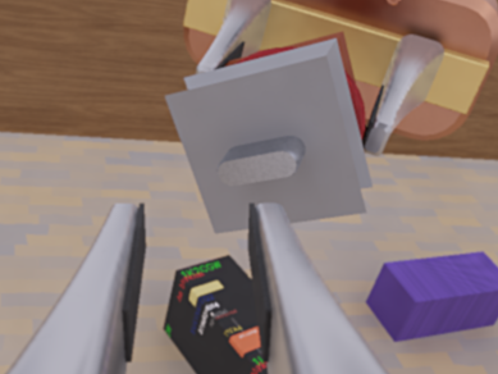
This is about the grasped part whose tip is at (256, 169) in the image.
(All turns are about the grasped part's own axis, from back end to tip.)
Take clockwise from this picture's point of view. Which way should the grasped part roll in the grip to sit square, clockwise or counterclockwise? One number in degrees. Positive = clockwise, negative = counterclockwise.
31.7

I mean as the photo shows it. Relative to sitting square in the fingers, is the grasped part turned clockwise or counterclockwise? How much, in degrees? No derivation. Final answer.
counterclockwise, 31.7°

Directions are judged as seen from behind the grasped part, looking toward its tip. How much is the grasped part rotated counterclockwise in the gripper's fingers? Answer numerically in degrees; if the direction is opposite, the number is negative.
-31.7

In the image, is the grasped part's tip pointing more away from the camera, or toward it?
toward
